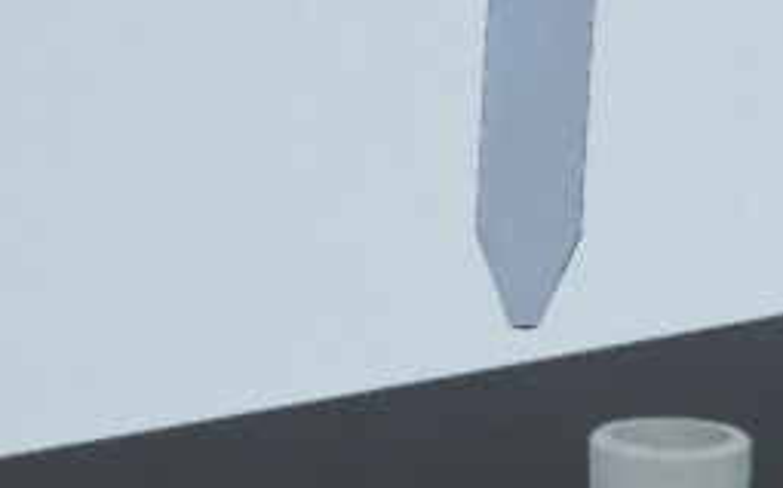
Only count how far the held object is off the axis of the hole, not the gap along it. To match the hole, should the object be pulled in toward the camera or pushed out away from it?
Pulled in

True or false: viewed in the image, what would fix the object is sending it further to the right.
True

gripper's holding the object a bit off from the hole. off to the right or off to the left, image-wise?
to the left

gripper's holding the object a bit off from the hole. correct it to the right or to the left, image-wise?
to the right

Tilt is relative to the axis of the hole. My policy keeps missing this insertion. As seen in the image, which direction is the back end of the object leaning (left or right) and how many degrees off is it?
Right, 2 degrees
